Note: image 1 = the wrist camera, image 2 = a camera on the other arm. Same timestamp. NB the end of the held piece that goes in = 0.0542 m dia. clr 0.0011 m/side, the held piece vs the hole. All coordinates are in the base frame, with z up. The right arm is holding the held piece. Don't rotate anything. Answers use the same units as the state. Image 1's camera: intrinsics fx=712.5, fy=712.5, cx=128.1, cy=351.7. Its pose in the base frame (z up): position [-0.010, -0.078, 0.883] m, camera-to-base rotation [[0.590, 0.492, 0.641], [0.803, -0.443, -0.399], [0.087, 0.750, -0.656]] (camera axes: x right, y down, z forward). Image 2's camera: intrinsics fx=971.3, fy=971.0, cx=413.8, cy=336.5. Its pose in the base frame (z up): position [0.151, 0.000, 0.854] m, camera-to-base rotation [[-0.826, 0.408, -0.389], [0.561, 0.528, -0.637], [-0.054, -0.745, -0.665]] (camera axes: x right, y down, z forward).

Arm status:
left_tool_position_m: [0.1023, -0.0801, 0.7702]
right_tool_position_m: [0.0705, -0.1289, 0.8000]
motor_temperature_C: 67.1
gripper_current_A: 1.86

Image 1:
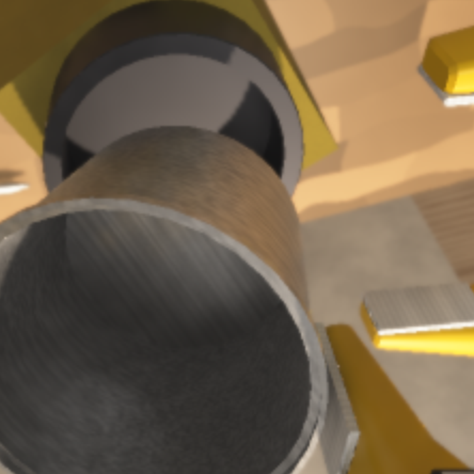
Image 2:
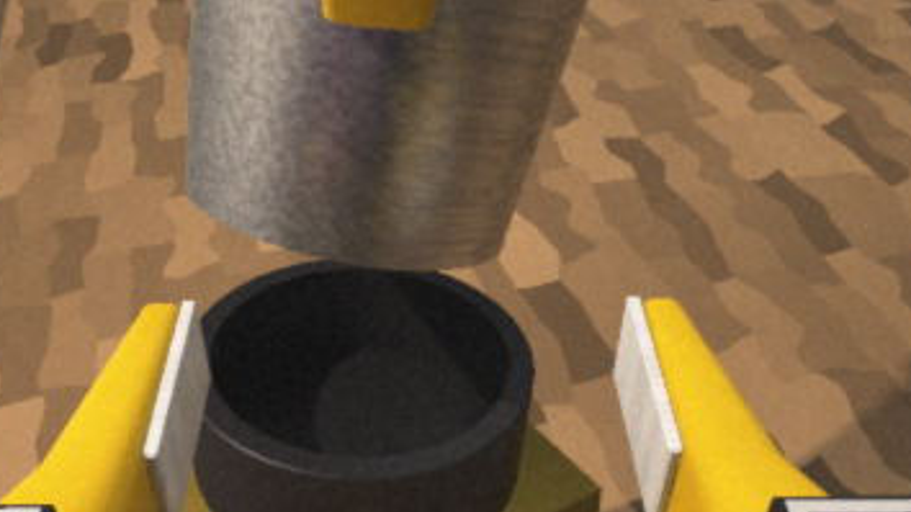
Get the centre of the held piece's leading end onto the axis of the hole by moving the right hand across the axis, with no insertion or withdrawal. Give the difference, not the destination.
[-0.0023, 0.0021, -0.0003]

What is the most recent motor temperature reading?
67.1 C

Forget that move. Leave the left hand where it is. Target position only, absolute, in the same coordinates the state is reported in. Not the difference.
[0.1023, -0.0801, 0.7702]
